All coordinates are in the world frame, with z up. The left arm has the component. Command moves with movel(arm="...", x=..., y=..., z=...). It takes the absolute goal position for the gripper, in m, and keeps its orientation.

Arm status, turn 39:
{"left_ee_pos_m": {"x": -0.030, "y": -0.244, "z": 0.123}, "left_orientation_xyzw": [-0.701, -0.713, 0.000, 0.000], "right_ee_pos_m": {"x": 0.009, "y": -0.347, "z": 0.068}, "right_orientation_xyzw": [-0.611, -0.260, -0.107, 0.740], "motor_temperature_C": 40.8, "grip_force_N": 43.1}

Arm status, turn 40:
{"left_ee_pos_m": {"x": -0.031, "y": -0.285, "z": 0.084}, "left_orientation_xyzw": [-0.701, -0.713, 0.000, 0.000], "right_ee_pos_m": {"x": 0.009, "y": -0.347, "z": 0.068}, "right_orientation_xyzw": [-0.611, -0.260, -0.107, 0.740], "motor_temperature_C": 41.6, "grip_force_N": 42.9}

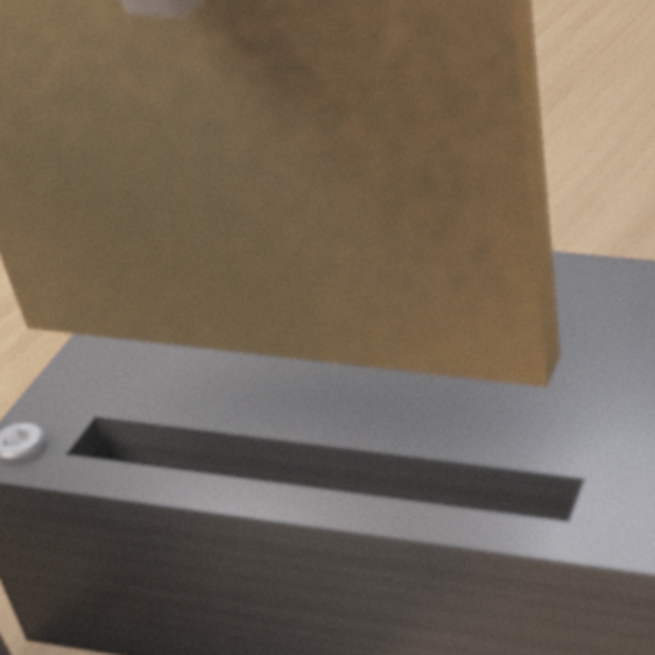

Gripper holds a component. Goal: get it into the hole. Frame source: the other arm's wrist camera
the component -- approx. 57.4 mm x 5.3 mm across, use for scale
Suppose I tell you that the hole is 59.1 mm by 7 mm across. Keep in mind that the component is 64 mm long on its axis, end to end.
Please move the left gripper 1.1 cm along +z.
movel(arm="left", x=-0.031, y=-0.285, z=0.095)
